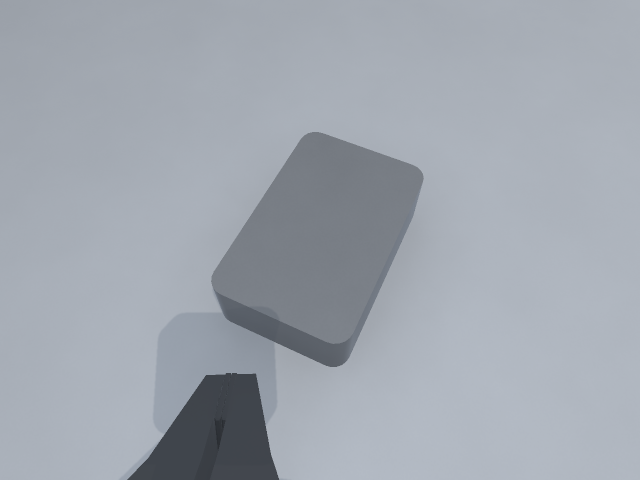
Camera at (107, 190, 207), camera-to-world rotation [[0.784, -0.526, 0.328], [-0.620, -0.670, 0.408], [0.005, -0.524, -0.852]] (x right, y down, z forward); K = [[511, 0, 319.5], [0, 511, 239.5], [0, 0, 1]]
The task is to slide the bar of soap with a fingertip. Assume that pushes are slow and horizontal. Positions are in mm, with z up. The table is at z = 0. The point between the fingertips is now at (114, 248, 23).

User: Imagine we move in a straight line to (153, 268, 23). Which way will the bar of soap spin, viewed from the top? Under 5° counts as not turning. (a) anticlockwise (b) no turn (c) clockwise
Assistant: b

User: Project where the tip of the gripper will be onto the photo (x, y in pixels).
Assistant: (288, 290)

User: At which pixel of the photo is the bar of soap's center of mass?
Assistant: (323, 241)

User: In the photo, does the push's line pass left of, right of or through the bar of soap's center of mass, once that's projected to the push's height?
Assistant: Through it

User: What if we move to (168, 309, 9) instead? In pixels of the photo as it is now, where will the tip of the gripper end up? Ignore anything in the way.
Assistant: (262, 222)

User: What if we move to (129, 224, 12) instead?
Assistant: (307, 424)

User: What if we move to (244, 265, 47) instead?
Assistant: (464, 146)
